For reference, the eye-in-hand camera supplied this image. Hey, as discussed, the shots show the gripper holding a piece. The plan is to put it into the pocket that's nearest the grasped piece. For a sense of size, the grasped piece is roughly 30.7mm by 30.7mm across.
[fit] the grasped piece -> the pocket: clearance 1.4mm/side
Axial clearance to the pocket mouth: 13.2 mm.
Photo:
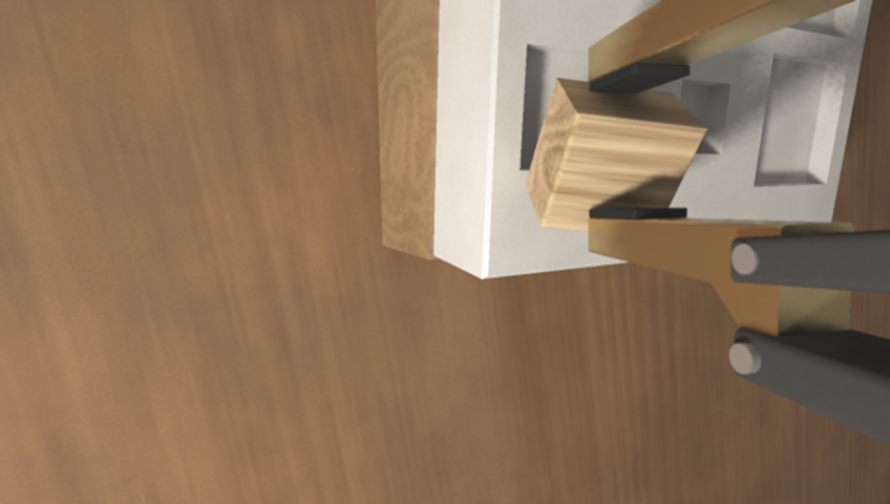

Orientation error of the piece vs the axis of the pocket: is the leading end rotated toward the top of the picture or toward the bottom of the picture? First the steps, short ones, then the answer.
Leading end at (594, 139)
20 mm back along its center line: (617, 178)
If it were straight, that would be at (653, 141)
The difference has a component of 37.4 px toward the bottom of the picture
At about 4.3 px/mm, that's 37.4 / 4.3 = 8.7 mm
Its tail end leans asin(8.7 / 20) = 26° that way, so its leading end points toward the top of the picture
So: up
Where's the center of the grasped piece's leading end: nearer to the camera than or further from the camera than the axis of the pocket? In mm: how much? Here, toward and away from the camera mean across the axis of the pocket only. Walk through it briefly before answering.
Leading end at (594, 139), pocket at (571, 111)
Gap along the axis ≈ 13.2 mm
Pushed straight in, it lands at (562, 138)
Its miss has a component of 7.1 px nearer to the camera
Scale that way ≈ 2.75 px/mm
Offset = 7.1 / 2.75 = 2.6 mm
So: nearer, 2.6 mm
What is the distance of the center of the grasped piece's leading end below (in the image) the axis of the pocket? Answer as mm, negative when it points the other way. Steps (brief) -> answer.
Leading end at (594, 139), pocket at (571, 111)
Gap along the axis ≈ 13.2 mm
Pushed straight in, it lands at (562, 138)
Its miss has a component of 27.0 px toward the bottom of the picture
Scale that way ≈ 3.58 px/mm
Offset = 27.0 / 3.58 = 7.5 mm
So: +7.5
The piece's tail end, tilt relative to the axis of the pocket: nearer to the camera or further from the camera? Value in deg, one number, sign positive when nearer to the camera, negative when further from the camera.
+23
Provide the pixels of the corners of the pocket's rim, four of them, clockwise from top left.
(526, 43), (620, 54), (609, 169), (519, 170)
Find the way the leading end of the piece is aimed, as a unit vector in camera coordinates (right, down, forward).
[-0.06, -0.63, 0.77]
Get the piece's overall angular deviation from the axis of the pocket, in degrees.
34°
